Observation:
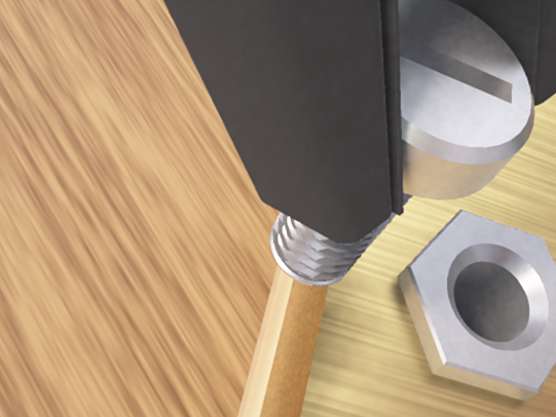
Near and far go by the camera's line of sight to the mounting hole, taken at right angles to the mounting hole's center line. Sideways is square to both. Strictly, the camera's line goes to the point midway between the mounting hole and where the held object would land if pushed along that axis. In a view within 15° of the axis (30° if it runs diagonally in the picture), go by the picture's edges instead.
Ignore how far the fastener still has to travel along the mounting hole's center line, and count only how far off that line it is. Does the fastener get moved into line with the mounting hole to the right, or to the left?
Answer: right
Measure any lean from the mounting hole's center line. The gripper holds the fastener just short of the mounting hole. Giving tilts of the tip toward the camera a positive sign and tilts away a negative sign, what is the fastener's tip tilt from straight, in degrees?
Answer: +4.6°
